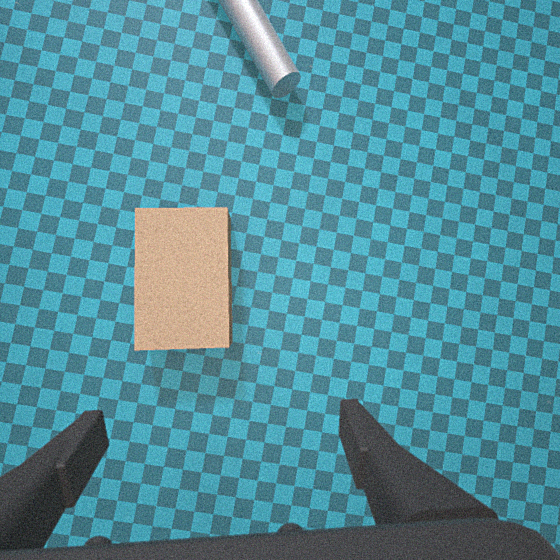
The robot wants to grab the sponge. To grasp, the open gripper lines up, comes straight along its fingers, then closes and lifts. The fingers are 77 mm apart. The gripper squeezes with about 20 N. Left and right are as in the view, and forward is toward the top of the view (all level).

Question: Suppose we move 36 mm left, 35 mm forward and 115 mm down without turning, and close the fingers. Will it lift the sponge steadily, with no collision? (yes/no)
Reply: yes

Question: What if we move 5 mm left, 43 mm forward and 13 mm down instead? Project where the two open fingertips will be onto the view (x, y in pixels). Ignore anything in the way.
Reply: (113, 296) and (316, 292)

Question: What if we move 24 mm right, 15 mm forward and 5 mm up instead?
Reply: (177, 385) and (412, 375)

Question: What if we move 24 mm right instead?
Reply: (181, 425) and (406, 415)

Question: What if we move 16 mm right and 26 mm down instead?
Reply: (176, 401) and (360, 393)

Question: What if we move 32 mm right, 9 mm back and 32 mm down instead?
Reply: (218, 418) and (392, 410)

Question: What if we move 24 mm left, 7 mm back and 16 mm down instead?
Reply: (60, 431) and (267, 421)

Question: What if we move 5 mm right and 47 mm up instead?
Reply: (11, 530) and (422, 503)

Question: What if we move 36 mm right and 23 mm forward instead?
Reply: (218, 355) and (437, 348)
